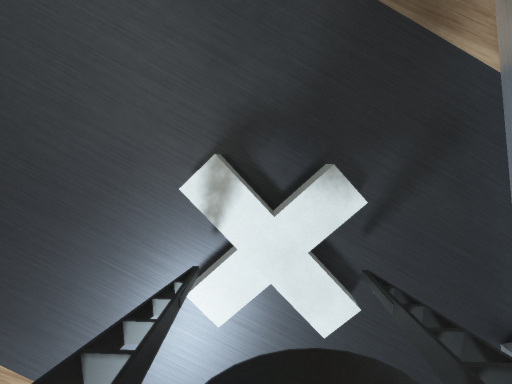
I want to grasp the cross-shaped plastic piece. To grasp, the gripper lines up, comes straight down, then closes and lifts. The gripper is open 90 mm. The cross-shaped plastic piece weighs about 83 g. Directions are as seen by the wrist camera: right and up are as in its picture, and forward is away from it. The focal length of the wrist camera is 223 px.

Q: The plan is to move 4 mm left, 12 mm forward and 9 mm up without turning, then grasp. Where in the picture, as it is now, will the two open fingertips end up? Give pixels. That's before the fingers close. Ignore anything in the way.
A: [198, 248] and [345, 251]

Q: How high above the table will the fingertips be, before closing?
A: 7 mm

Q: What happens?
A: It's held firmly, and lifts cleanly.

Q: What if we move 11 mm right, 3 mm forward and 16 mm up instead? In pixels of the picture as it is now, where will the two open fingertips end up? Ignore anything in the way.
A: [219, 240] and [378, 244]
